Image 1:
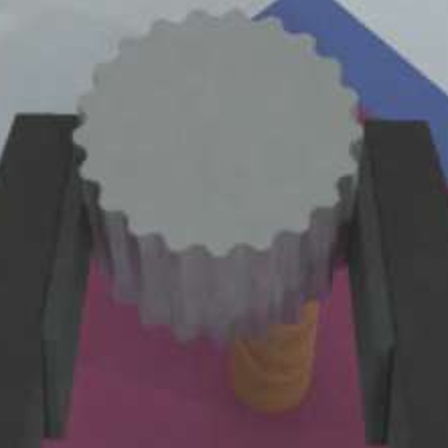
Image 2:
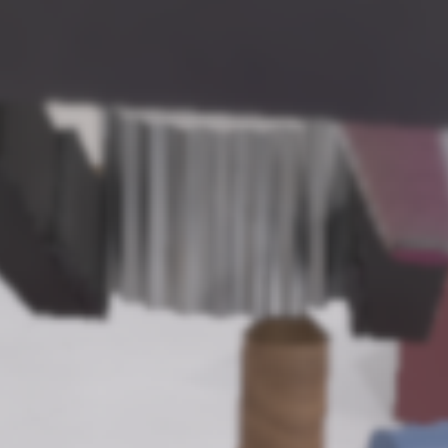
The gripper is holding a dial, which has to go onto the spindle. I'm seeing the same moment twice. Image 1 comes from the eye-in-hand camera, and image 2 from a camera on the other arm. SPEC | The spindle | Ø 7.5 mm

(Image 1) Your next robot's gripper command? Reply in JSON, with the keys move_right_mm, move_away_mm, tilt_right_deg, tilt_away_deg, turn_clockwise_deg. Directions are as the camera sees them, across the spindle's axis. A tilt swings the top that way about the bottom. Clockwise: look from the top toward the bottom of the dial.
{"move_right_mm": 4.9, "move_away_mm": 0.8, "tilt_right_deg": 2, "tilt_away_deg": 1, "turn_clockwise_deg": 0}
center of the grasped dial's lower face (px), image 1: [221, 223]
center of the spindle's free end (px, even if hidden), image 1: [281, 232]
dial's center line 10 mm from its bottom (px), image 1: [218, 157]
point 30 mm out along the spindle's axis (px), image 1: [299, 5]
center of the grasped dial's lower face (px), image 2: [229, 283]
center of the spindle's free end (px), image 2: [287, 314]
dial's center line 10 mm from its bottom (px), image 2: [230, 160]
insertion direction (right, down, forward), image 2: [-0.05, 0.90, 0.44]
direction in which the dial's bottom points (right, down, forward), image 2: [-0.02, 0.89, 0.46]
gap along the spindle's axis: 2 mm
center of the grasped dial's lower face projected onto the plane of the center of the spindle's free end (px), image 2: [227, 312]
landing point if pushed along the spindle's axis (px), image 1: [221, 238]
